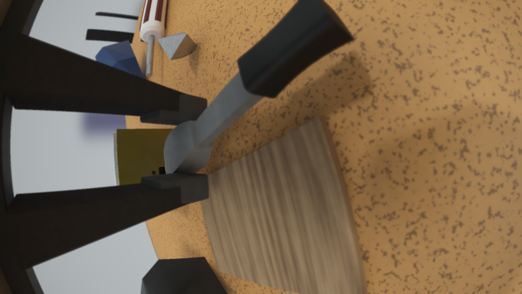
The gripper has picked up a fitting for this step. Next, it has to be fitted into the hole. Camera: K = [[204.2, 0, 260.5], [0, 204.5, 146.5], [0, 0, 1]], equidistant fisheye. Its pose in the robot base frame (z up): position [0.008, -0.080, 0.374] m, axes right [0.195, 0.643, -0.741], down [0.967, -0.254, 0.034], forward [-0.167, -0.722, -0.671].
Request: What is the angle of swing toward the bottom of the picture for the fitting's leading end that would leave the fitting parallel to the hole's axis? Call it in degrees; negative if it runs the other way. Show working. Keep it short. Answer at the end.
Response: Leading end at [168, 170]
50 mm back along its center line: [219, 114]
If it were straight, that would be at [227, 170]
The difference has a component of 56.9 px toward the top of the picture
At about 4.12 px/mm, that's 56.9 / 4.12 = 13.8 mm
Its rear end leans asin(13.8 / 50) = 16° that way, so its leading end points toward the bottom of the picture
Final answer: -16
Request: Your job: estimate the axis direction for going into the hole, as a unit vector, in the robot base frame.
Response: [-0.16, -0.99, 0.00]
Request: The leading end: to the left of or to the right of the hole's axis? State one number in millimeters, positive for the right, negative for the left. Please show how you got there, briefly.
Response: Leading end at [168, 170], hole at [162, 171]
Gap along the axis ≈ 12.7 mm
Pushed straight in, it lands at [162, 169]
Its miss has a component of 0.4 px to the left
Scale that way ≈ 1.86 px/mm
Offset = 0.4 / 1.86 = 0.2 mm
Final answer: -0.2
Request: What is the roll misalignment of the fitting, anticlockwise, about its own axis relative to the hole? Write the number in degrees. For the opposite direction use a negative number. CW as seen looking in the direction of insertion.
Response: -1
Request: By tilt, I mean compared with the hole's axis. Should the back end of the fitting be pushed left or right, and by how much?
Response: Right, 2°
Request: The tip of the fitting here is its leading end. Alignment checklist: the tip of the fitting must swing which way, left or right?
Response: left
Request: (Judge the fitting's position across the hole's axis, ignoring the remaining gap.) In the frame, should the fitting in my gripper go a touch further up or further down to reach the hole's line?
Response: down
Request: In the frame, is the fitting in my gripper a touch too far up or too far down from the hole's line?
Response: up
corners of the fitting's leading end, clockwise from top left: [164, 165], [171, 164], [172, 174], [166, 175]
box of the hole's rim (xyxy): [158, 166, 166, 177]
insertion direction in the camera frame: [-0.67, 0.09, 0.74]
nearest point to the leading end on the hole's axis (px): [169, 172]
